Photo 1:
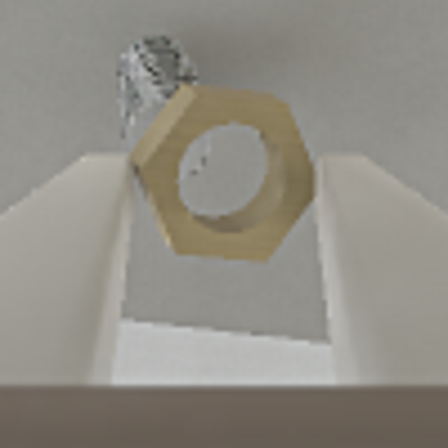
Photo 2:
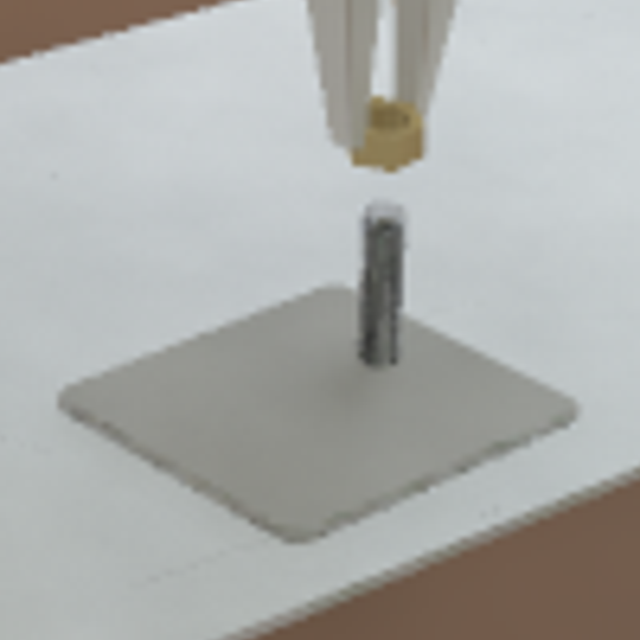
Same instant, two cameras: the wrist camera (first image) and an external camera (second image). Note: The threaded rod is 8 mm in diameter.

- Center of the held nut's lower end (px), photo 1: (215, 164)
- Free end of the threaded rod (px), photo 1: (168, 140)
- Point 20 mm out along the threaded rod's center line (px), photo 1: (180, 202)
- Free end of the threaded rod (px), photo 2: (384, 210)
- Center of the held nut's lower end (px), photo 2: (382, 151)
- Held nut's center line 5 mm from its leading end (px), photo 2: (383, 126)
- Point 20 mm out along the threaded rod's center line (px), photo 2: (390, 104)
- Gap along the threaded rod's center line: 12.6 mm
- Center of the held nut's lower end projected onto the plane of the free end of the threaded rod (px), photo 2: (379, 217)
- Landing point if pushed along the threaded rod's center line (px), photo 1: (205, 127)

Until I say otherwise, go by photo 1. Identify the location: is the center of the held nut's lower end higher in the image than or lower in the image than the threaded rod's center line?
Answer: Higher

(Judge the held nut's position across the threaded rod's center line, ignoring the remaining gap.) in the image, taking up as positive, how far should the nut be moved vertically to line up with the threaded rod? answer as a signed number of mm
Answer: -1.1 mm

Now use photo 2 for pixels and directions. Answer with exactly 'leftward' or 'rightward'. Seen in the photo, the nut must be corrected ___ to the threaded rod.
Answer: rightward

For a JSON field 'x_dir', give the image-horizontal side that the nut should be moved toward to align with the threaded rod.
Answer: right
